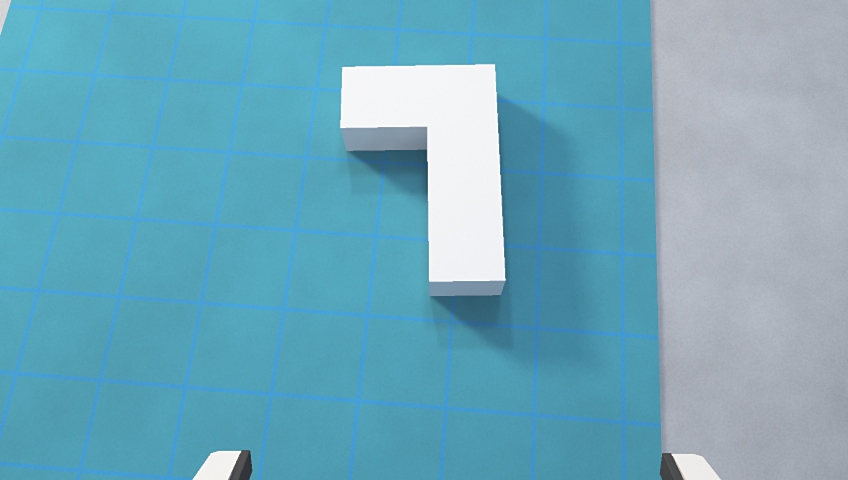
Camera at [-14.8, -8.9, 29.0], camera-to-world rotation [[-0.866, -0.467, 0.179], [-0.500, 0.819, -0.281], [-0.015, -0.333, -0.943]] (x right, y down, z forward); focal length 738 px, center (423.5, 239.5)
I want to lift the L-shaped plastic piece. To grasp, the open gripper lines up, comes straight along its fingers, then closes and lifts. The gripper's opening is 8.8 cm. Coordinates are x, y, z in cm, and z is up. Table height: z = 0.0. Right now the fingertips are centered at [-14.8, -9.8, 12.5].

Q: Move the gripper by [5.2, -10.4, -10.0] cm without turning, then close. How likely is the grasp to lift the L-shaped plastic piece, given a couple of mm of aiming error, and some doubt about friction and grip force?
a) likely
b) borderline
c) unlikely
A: b

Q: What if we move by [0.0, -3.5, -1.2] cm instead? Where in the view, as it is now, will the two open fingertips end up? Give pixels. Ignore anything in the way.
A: [344, 333] and [704, 335]

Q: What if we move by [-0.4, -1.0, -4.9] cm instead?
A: [325, 443] and [639, 445]

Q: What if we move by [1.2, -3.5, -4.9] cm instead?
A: [326, 340] and [624, 341]

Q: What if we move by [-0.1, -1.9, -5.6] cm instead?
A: [334, 412] and [633, 414]

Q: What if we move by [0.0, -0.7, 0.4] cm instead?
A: [265, 429] and [679, 432]

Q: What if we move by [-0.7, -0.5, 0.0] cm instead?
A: [292, 456] and [701, 458]

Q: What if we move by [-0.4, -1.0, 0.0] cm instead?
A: [293, 426] and [696, 429]

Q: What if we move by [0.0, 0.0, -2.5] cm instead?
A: [275, 465] and [630, 467]
